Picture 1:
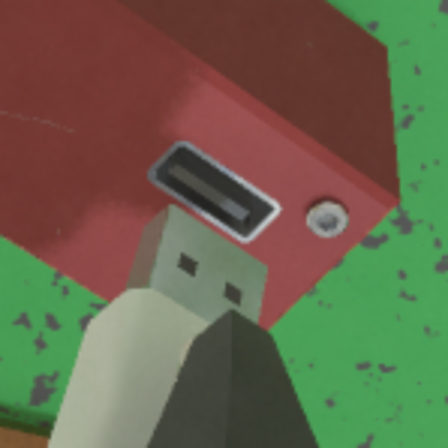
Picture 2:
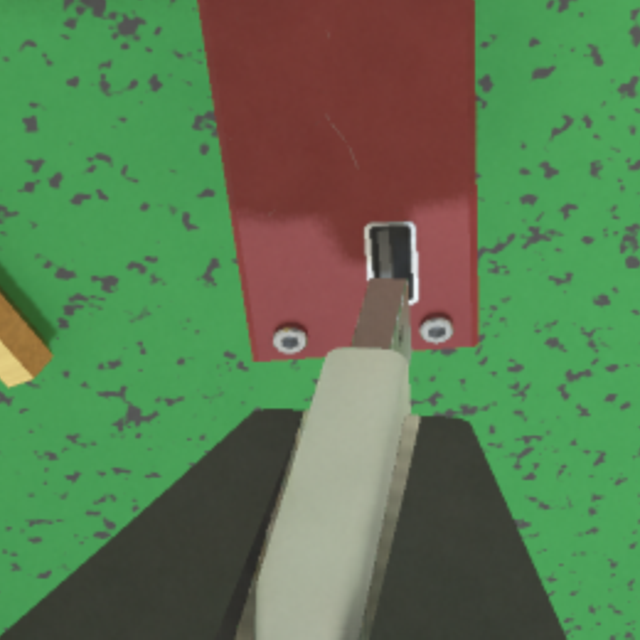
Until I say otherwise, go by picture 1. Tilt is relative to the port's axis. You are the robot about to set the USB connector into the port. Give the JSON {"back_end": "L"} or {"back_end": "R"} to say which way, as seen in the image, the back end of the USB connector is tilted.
{"back_end": "L"}

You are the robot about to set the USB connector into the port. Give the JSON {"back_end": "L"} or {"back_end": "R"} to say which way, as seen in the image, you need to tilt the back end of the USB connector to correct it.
{"back_end": "R"}

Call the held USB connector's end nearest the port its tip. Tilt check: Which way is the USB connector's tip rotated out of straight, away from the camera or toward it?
The tip is rotated 7.5° toward the camera.

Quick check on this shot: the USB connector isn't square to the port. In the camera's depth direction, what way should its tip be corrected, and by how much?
Away from the camera, 7.5°

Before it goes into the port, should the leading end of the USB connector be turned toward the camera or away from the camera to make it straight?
away
